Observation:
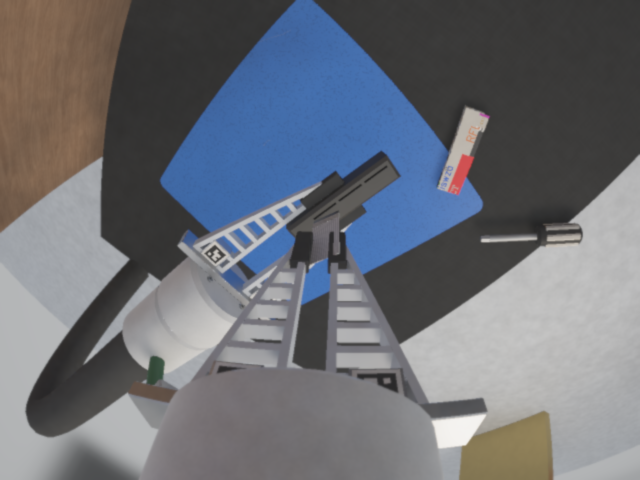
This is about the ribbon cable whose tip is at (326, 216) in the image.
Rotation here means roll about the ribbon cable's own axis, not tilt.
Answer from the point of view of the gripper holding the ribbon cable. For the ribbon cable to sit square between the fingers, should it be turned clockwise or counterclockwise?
Clockwise
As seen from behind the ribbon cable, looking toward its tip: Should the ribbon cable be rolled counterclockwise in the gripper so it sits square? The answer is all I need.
No
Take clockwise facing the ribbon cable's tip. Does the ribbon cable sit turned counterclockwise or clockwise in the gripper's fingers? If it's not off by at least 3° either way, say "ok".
Clockwise
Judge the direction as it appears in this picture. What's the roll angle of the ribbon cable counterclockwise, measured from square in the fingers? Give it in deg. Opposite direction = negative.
27
